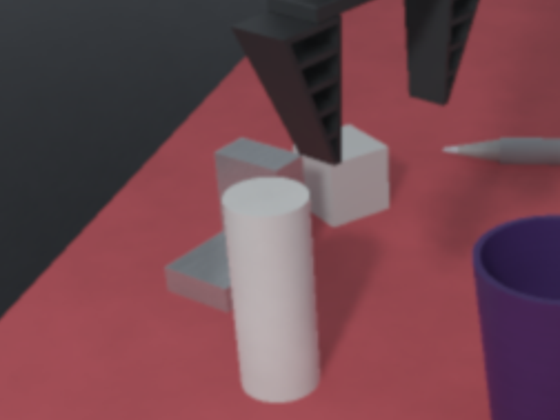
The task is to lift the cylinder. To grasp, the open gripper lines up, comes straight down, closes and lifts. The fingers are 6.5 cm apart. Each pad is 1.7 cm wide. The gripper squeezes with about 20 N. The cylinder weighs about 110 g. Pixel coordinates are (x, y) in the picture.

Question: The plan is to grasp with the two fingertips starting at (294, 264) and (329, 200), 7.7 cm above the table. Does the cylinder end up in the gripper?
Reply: No.
